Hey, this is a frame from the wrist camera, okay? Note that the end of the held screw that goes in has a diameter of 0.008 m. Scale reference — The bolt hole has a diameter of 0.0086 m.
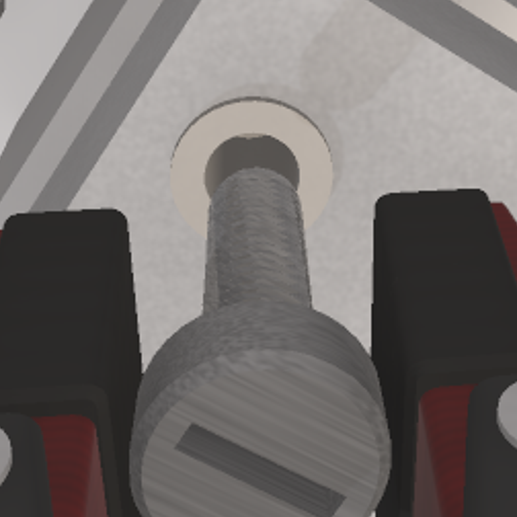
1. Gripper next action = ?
It's lined up and straight, so guide it straight in.
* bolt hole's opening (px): [252, 177]
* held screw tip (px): [255, 208]
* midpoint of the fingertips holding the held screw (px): [257, 347]
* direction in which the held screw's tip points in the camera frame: [-0.12, -0.29, 0.95]
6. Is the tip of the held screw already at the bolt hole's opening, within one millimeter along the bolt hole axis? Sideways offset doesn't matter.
no
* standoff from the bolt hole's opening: 6.4 mm
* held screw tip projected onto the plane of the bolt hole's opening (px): [254, 178]
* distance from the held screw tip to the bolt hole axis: 0.2 mm
